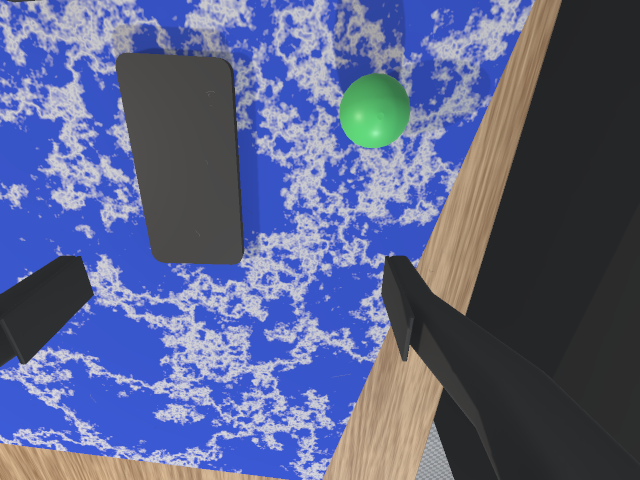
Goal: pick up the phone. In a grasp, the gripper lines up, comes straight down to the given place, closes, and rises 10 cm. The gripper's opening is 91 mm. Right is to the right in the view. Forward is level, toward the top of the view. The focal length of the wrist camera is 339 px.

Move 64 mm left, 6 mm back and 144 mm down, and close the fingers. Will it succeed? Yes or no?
Yes

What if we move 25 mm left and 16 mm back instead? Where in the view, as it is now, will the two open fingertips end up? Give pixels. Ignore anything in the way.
(25, 317) and (304, 316)

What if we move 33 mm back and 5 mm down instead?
(123, 346) and (373, 344)

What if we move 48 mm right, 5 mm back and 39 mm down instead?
(262, 234) and (477, 234)

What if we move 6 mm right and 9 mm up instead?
(91, 292) and (410, 291)
